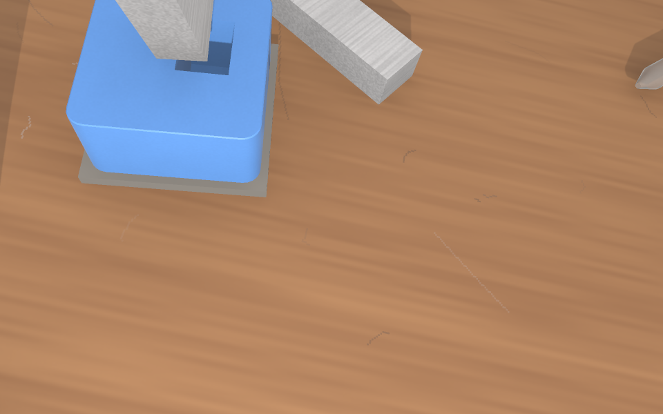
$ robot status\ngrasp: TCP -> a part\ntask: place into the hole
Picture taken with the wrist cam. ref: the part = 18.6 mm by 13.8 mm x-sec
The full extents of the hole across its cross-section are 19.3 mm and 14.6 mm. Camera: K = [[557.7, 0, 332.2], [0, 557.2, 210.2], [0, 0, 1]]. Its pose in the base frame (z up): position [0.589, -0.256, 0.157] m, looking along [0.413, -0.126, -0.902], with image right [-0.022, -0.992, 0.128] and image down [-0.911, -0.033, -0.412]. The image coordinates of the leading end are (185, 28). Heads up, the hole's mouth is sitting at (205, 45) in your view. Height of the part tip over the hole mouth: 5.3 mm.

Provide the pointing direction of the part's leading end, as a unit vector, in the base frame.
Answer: [0.25, -0.13, -0.96]
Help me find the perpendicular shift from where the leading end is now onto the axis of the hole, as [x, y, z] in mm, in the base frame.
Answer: [-0.9, -5.1, 0.0]
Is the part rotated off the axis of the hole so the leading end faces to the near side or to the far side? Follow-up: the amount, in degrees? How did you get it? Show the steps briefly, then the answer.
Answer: Leading end at (185, 28)
10 mm back along its center line: (175, 9)
If it were straight, that would be at (181, 0)
The difference has a component of 6.7 px to the near side
At about 2.98 px/mm, that's 6.7 / 2.98 = 2.2 mm
Its upper end leans asin(2.2 / 10) = 13° that way, so its leading end points to the far side
Answer: 13 deg to the far side
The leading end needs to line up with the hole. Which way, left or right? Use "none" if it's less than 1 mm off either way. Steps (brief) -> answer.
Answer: Leading end at (185, 28), hole at (205, 45)
Gap along the axis ≈ 5.3 mm
Pushed straight in, it lands at (187, 41)
Its miss has a component of 17.7 px left
Scale that way ≈ 3.62 px/mm
Offset = 17.7 / 3.62 = 4.9 mm
Answer: right
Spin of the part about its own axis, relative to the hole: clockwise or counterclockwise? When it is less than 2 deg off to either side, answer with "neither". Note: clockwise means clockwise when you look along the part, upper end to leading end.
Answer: neither
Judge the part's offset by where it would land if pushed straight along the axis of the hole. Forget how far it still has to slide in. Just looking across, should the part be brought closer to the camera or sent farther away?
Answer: closer
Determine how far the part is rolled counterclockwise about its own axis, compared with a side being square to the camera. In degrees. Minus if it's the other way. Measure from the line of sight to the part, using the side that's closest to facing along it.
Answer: -31
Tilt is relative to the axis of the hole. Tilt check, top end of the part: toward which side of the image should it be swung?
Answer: Right
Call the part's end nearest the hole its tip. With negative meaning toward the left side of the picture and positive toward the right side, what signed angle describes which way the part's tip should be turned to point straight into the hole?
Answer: -10°
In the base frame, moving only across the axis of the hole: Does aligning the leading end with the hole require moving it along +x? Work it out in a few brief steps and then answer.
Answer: Move right ≈ 4.9 mm, along [0.18, -0.98, 0.00]
Move to the far side ≈ -1.8 mm, along [0.98, 0.18, 0.00]
x: 4.9 × 0.18 + -1.8 × 0.98 = -0.9 mm
Answer: no
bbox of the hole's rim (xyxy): [174, 16, 235, 75]
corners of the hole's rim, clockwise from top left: (184, 16), (235, 21), (228, 75), (174, 70)
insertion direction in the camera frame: [-0.13, 0.41, 0.90]
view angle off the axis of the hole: 41 deg
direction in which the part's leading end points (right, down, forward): [0.00, 0.17, 0.99]
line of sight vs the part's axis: 31 deg
